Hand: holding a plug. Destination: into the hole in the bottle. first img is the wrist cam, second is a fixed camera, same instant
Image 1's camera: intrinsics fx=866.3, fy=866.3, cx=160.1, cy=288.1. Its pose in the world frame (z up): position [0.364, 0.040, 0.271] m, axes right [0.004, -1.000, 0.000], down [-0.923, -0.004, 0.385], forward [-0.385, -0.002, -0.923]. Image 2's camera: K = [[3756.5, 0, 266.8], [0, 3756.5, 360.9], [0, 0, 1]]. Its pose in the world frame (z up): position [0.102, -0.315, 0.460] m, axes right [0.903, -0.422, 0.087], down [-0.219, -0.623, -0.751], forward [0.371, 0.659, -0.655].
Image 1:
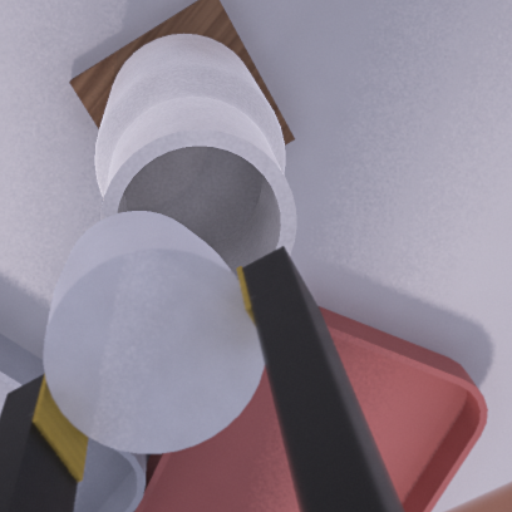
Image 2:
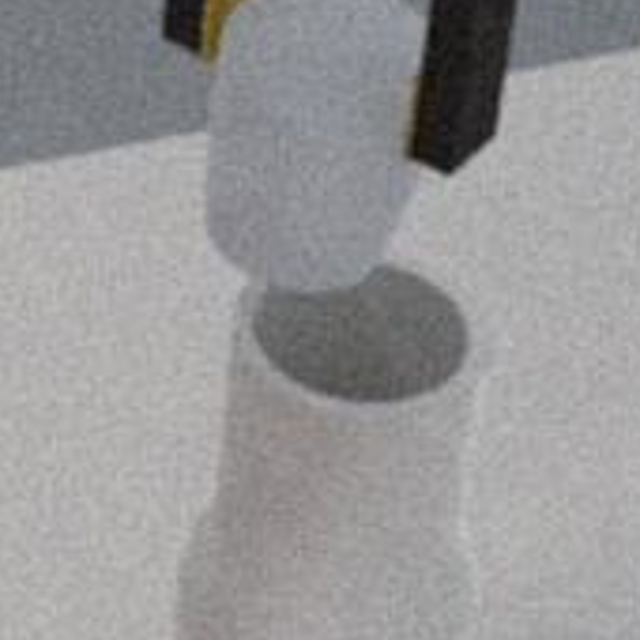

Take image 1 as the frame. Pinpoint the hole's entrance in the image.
[198, 227]
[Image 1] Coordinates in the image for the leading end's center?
[137, 281]
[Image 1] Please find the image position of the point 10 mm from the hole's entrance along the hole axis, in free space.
[200, 245]
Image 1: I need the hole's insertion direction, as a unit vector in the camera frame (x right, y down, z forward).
[0.00, -0.38, 0.92]
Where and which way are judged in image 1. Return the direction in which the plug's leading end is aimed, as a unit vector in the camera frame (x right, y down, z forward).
[-0.11, -0.34, 0.93]
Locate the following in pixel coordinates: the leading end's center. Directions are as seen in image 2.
[295, 225]
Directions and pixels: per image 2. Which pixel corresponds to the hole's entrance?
[361, 329]
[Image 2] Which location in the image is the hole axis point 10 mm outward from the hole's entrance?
[368, 275]
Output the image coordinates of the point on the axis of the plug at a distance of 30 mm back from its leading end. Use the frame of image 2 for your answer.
[335, 67]
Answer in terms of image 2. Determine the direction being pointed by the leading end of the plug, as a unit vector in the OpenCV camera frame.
[-0.18, 0.69, 0.71]
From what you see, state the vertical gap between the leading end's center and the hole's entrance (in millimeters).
12.0 mm
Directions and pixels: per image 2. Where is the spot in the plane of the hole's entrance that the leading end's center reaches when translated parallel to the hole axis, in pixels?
[287, 290]
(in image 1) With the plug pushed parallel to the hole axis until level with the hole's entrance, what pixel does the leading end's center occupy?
[138, 258]
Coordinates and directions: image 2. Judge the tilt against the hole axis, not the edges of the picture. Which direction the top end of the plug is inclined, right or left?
It is inclined to the right.
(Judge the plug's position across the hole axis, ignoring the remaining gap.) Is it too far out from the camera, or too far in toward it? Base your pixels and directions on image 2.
Too far out from the camera, 6.5 mm.
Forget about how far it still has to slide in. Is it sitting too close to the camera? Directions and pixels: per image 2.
No
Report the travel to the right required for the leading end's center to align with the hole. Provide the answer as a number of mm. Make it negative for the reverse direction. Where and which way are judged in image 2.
+11.0
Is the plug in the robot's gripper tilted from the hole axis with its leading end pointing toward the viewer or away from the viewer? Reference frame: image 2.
away
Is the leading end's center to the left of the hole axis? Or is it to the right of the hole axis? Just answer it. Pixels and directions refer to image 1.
left
